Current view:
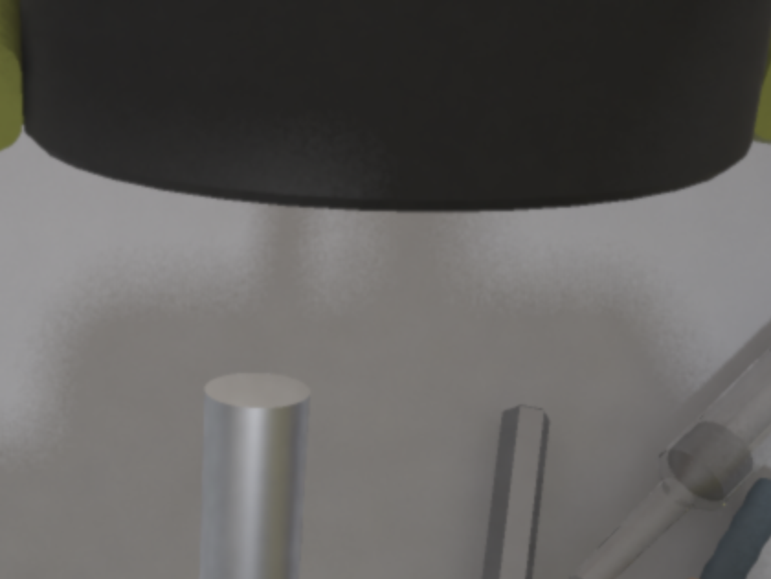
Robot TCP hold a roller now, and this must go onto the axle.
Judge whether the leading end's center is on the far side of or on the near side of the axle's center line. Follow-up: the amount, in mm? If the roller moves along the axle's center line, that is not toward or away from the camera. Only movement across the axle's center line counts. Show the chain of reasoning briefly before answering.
Leading end at [374, 133], axle at [257, 389]
Gap along the axis ≈ 16.4 mm
Pushed straight on, it lands at [357, 375]
Its miss has a component of 18.9 px to the far side
Scale that way ≈ 4.8 px/mm
Offset = 18.9 / 4.8 = 3.9 mm
Final answer: 3.9 mm to the far side

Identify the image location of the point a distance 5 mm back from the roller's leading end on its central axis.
[380, 53]

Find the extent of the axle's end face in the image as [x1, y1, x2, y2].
[204, 372, 310, 407]

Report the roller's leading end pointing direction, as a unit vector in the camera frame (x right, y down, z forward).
[0.00, 0.90, 0.43]

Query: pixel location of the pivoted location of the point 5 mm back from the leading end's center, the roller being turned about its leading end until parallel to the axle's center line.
[380, 53]

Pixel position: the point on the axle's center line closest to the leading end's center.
[267, 142]

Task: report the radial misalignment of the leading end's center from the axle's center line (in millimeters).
7.8
